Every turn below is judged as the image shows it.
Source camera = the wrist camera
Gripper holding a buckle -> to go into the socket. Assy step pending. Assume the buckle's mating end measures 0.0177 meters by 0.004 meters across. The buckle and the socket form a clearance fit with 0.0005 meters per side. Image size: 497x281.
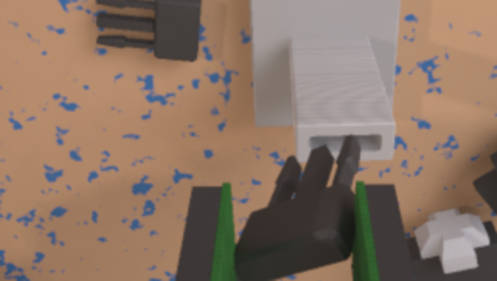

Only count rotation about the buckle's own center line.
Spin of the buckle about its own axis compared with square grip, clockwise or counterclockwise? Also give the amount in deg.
Counterclockwise, 29.5°
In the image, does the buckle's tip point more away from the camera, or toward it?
Away
